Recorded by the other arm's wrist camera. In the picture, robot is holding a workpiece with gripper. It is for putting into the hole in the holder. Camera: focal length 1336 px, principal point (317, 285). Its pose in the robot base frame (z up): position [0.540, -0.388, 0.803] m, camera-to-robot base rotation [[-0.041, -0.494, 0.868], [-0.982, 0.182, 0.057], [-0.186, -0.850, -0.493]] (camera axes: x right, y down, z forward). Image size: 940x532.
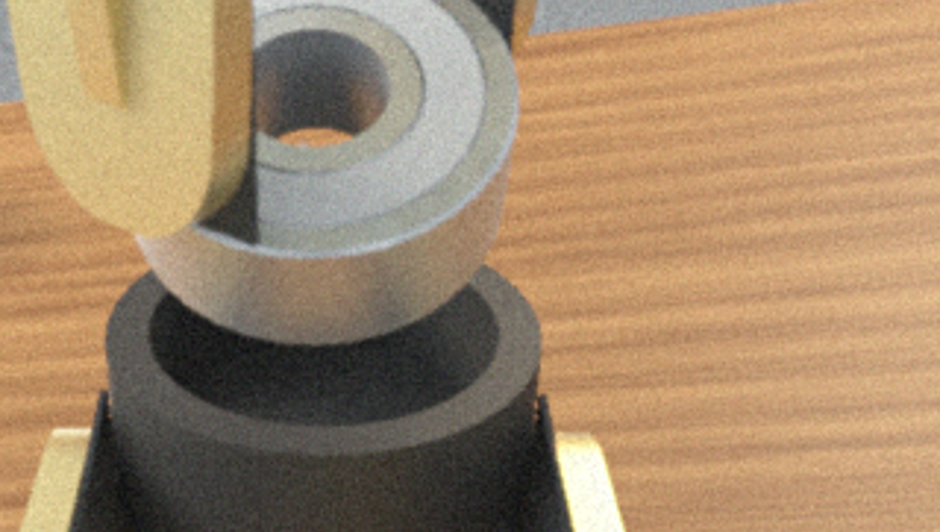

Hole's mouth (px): (323, 324)
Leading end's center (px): (316, 183)
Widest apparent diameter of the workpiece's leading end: 374 px
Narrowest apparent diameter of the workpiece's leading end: 296 px
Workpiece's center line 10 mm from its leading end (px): (313, 87)
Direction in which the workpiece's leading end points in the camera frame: [0.02, 0.55, 0.84]
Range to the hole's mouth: 10.2 cm
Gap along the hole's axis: 13 mm
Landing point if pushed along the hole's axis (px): (315, 341)
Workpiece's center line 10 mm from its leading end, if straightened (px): (316, 46)
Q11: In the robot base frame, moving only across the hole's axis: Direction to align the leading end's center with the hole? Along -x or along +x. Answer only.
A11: +x
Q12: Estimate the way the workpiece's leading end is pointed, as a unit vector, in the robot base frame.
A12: [0.45, 0.13, -0.88]
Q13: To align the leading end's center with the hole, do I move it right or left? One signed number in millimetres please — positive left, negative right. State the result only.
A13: -1
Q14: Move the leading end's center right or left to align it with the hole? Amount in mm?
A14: 1 mm right
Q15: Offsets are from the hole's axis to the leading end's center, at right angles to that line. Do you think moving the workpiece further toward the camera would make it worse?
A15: Yes
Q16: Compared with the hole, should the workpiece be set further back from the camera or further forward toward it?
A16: Further back
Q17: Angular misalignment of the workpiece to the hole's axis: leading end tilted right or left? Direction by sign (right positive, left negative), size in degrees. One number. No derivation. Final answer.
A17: 1.2
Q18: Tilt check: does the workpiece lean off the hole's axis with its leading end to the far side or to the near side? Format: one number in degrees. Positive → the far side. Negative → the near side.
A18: 27.1
